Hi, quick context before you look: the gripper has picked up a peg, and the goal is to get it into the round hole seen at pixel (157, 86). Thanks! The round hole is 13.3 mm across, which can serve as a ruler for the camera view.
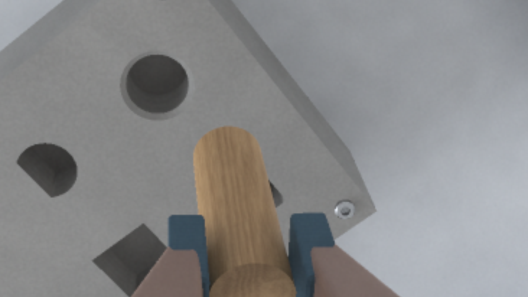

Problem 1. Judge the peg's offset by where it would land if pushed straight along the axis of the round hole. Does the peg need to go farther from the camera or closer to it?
Closer to the camera, by 4.9 mm.
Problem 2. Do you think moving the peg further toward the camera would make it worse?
No
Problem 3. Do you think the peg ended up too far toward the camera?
No
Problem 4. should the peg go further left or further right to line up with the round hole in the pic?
further left
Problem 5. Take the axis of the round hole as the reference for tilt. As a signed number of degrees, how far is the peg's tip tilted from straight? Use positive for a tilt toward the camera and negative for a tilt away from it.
+3°
